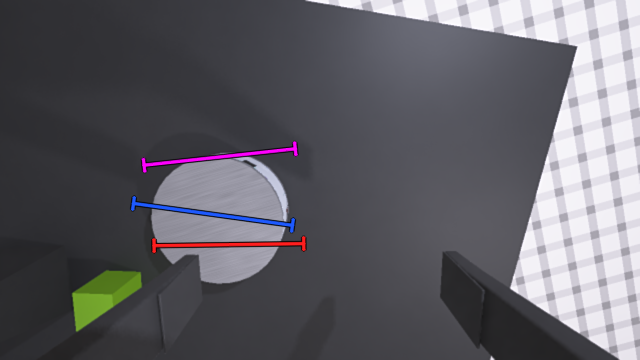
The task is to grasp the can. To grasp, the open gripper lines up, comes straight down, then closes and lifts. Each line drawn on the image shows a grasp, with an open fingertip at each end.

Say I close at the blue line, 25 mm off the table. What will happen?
It's held firmly, and lifts cleanly.
